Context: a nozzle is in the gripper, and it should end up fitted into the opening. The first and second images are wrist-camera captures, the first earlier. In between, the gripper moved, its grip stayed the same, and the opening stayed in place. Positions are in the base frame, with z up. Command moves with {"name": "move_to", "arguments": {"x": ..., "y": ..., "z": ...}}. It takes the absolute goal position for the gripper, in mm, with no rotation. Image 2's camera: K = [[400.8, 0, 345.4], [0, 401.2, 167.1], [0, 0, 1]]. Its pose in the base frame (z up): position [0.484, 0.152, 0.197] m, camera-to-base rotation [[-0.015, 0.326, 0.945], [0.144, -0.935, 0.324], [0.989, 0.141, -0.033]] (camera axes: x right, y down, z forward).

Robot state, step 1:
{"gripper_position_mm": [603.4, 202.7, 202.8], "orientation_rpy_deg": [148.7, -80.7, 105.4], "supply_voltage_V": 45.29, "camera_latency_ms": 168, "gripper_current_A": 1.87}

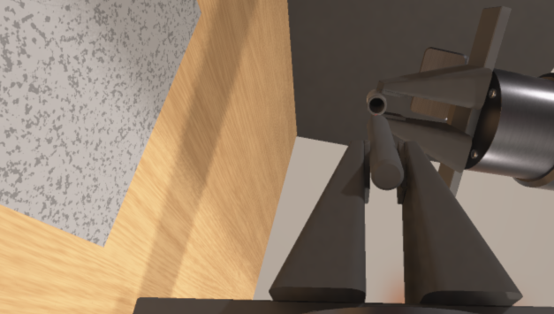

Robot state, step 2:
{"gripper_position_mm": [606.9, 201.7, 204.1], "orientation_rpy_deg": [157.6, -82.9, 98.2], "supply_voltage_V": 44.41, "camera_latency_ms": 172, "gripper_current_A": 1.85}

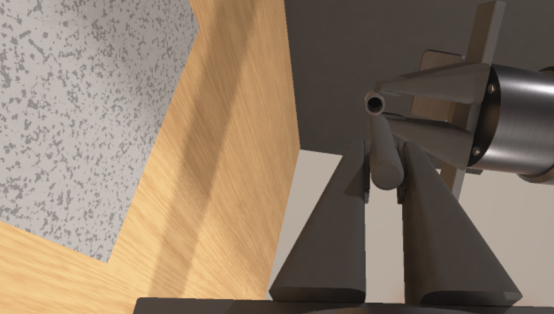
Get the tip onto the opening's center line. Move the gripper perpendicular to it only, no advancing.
{"name": "move_to", "arguments": {"x": 604.9, "y": 204.6, "z": 203.3}}
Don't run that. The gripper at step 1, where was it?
[603.4, 202.7, 202.8]
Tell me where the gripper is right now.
[606.9, 201.7, 204.1]
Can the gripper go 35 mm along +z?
{"name": "move_to", "arguments": {"x": 606.9, "y": 201.7, "z": 239.1}}
